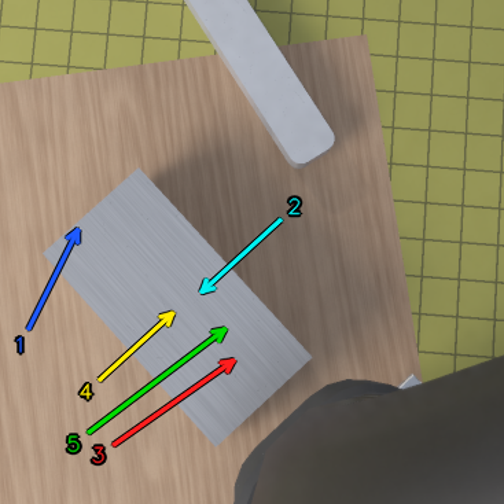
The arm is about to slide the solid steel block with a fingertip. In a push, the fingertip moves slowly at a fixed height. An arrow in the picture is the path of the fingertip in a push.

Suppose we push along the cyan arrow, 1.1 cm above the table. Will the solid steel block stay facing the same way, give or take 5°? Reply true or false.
true
